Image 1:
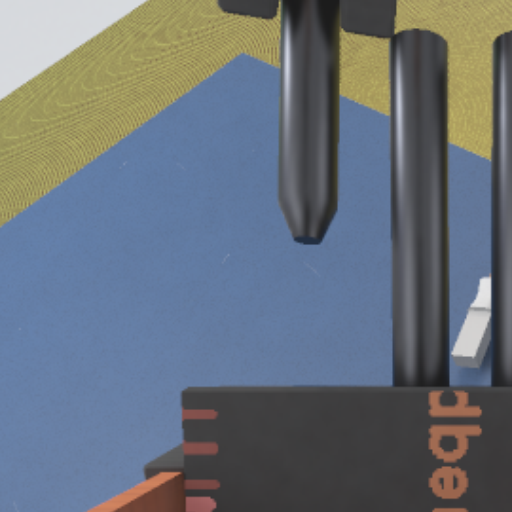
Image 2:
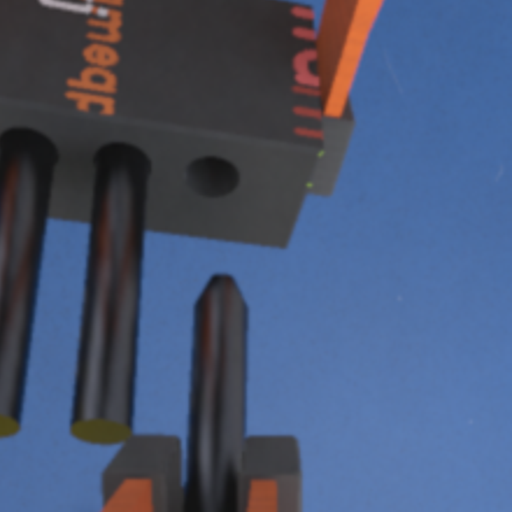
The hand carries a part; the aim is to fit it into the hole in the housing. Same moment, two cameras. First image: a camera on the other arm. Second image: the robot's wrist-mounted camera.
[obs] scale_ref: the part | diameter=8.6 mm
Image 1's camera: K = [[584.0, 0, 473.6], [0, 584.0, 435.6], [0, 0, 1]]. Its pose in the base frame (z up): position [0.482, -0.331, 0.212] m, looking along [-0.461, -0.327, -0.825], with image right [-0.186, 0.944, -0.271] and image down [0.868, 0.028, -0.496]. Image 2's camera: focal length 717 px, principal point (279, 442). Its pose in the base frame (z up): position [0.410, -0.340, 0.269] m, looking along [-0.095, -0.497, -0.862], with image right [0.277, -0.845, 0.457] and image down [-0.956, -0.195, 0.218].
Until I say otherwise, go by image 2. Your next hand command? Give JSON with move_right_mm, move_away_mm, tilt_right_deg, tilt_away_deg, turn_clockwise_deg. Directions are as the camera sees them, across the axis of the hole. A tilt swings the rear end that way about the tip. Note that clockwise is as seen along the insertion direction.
{"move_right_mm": -1.8, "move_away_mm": 0.4, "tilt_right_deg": 2, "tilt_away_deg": -5, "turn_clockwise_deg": 0}
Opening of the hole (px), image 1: (323, 386)
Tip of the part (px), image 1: (307, 240)
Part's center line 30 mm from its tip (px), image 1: (310, 37)
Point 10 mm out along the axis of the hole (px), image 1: (321, 319)
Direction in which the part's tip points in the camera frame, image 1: [-0.02, 1.00, 0.00]
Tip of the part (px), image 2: (222, 279)
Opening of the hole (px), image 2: (212, 177)
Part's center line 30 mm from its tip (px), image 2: (215, 460)
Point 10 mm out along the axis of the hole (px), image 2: (211, 223)
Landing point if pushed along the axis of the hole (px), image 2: (222, 176)
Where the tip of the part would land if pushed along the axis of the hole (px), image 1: (311, 386)
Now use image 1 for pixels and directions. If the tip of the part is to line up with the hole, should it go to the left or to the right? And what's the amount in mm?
Right, 1.8 mm
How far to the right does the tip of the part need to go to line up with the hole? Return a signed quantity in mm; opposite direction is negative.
1.8
